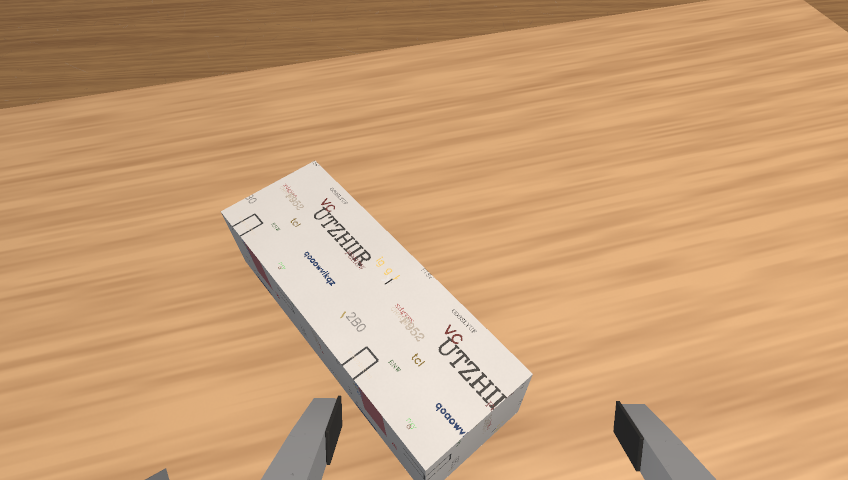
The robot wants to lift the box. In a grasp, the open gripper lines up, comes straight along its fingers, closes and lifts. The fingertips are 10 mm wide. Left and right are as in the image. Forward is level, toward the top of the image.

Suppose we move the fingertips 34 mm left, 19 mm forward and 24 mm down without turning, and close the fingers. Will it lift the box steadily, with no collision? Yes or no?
No
